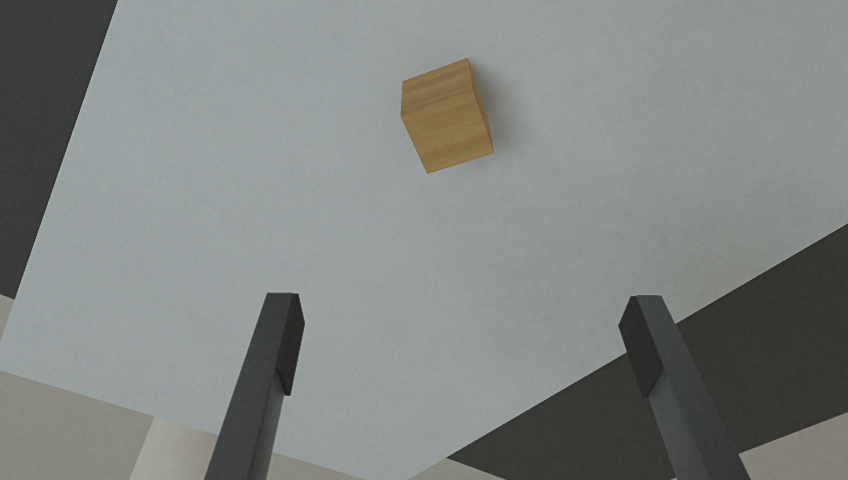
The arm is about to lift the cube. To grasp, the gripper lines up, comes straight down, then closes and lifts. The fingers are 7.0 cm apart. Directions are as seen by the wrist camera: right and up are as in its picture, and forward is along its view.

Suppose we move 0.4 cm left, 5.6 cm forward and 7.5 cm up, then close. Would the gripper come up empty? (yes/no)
yes

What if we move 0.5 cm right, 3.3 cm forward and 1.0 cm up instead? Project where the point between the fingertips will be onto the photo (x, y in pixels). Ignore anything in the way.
[471, 256]

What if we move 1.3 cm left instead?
[402, 309]

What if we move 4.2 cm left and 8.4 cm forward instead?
[335, 280]

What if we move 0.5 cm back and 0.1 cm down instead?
[465, 316]
